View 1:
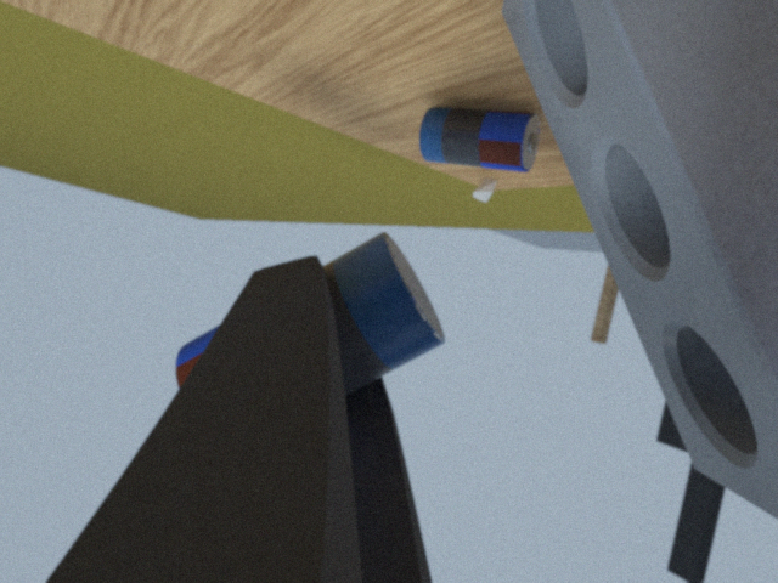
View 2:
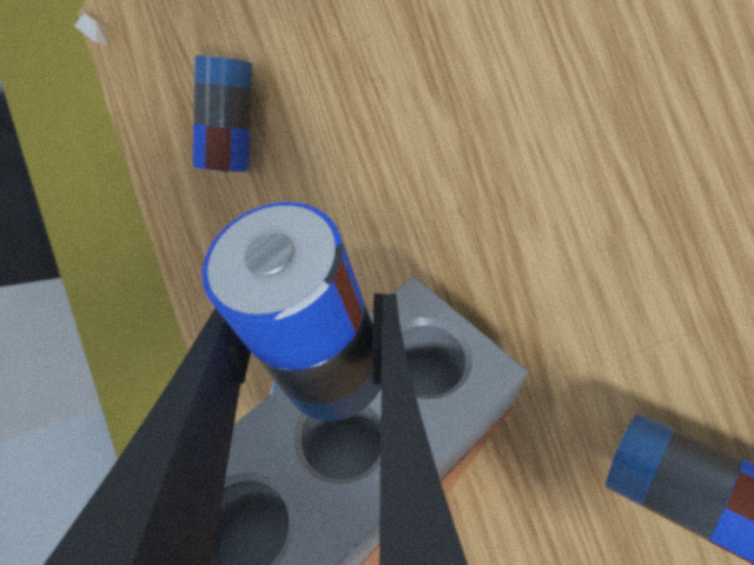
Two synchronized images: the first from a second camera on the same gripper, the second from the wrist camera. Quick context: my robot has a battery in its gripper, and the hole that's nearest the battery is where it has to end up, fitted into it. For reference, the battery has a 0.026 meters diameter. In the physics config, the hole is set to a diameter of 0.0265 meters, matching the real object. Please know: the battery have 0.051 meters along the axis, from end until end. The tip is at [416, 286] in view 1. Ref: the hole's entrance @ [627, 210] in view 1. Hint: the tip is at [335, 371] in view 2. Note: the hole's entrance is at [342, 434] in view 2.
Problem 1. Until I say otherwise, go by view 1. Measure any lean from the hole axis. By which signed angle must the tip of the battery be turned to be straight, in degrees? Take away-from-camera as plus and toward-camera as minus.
+6°

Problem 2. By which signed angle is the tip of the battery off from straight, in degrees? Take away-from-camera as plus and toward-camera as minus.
-6°

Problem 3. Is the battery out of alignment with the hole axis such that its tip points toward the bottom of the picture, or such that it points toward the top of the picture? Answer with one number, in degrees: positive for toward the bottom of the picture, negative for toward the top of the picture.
-7

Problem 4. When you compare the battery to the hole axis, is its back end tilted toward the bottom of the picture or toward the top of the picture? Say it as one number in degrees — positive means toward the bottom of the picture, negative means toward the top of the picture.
+7

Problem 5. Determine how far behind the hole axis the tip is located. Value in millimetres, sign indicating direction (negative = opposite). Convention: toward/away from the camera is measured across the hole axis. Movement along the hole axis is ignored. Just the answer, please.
+0.2
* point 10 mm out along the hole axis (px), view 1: [580, 229]
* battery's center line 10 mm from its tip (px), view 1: [373, 309]
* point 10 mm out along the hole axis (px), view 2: [339, 423]
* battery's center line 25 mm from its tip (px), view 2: [308, 323]
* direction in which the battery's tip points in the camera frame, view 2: [0.17, 0.54, 0.83]
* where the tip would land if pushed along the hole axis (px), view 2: [346, 430]
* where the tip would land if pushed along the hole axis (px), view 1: [623, 202]
